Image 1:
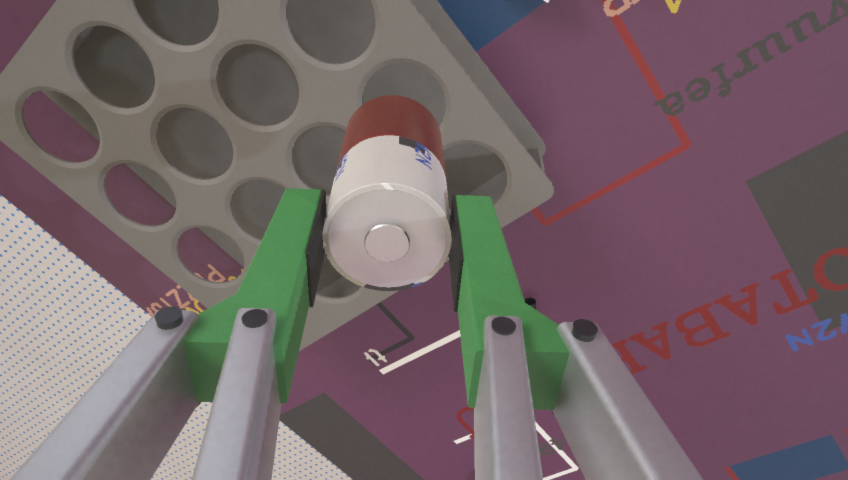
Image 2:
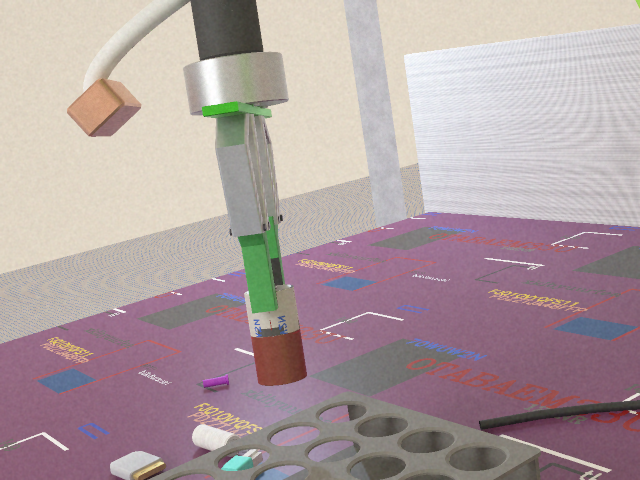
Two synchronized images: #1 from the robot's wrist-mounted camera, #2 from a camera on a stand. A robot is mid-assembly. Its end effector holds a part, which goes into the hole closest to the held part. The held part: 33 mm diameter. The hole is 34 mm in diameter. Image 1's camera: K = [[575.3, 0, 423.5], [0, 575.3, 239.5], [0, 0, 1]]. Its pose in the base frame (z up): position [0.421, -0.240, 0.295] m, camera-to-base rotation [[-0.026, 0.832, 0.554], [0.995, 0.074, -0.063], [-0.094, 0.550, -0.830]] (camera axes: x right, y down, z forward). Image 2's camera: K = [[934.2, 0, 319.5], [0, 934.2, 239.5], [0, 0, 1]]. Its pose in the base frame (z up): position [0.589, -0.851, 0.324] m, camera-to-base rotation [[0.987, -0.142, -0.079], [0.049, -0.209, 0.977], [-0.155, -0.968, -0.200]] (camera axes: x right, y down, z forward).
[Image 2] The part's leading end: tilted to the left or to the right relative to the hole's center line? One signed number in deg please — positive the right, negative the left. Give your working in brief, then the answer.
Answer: Leading end at (282, 379)
30 mm back along its center line: (275, 335)
If it were straight, that would be at (275, 336)
The difference has a component of 0.8 px to the right
At about 1.52 px/mm, that's 0.8 / 1.52 = 0.5 mm
Its rear end leans asin(0.5 / 30) = 1° that way, so its leading end points to the left
Answer: -1
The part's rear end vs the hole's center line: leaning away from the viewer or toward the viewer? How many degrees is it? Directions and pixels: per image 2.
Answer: away, 6°
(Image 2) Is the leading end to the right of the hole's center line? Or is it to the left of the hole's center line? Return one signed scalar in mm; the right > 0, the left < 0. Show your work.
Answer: Leading end at (282, 379), hole at (294, 433)
Gap along the axis ≈ 38.6 mm
Pushed straight in, it lands at (292, 433)
Its miss has a component of 2.4 px to the left
Scale that way ≈ 1.49 px/mm
Offset = 2.4 / 1.49 = 1.6 mm
Answer: -1.6
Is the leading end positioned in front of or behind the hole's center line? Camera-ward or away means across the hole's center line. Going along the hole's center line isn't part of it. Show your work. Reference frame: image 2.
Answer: Image 2: leading end at (282, 379), hole at (294, 433)
Image 1: leading end at (393, 141), hole at (403, 106)
Let g be the gap along the axis, d the offset away from image 2's camera, and s the offset to the right in image 2
s ≈ -1.6 mm
In image 2 it looks 36.2 mm out along the axis: 0.92 g + 0.39 d = 36.2
In image 1 it looks 0.7 mm across the axis (right is positive): 0.9 d + 0.44 s = 0.7
Solving: g = 38.7 mm, d = 1.6 mm
Answer: behind
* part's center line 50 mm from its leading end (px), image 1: (388, 218)
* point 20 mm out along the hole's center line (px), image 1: (396, 125)
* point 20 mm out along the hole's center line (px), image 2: (289, 405)
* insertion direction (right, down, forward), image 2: [0.15, 0.97, 0.20]
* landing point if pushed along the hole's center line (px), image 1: (406, 101)
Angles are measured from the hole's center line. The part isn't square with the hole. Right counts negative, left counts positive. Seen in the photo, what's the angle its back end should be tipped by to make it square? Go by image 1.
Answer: 6°
